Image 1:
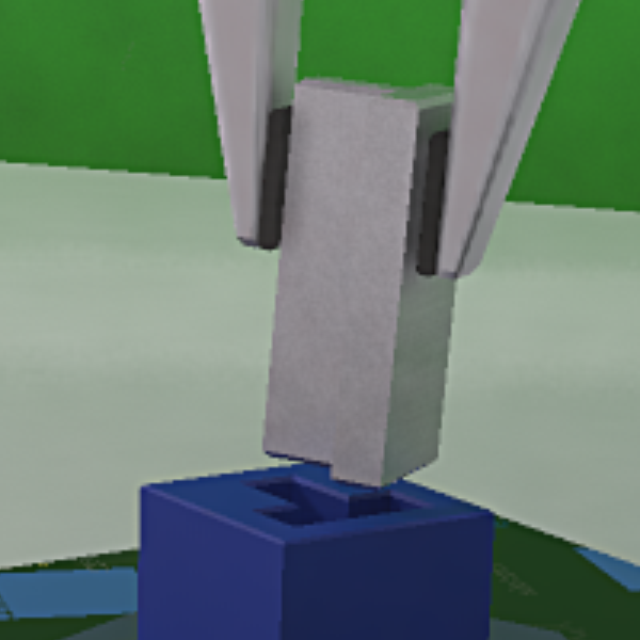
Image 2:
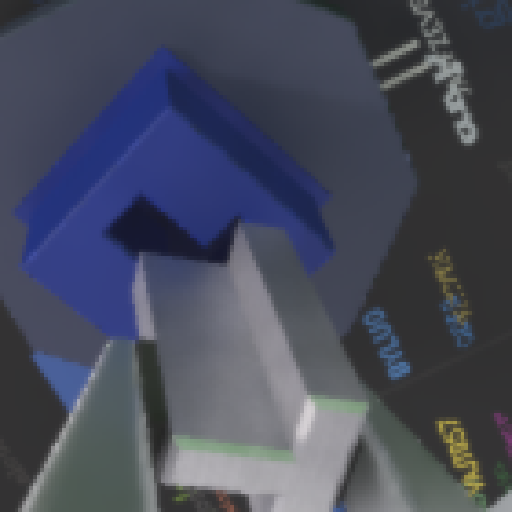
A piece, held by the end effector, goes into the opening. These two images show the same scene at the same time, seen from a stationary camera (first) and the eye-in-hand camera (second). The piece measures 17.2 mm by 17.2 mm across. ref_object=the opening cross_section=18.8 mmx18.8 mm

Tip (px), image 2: [202, 278]

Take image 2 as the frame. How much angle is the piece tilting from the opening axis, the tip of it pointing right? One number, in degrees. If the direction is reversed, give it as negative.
-3

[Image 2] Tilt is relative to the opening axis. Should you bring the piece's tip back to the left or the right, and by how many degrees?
The right, 3°
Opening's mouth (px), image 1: [315, 497]
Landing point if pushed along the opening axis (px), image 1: [337, 500]

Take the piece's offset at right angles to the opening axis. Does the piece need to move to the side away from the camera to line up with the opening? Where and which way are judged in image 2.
No

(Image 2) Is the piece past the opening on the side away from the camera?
Yes
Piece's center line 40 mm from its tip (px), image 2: [252, 454]
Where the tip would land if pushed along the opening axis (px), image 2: [200, 265]
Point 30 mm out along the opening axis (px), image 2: [190, 375]
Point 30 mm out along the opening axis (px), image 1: [324, 239]

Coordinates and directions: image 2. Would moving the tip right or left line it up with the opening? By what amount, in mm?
Left, 2.7 mm

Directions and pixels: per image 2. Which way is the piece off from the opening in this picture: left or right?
right

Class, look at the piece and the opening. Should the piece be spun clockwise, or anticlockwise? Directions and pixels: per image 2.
clockwise

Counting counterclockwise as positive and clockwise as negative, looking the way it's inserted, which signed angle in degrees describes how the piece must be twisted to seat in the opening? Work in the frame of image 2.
-31°
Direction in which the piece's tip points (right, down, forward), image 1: [-0.07, 0.96, 0.27]
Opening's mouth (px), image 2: [178, 259]
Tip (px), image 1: [339, 465]
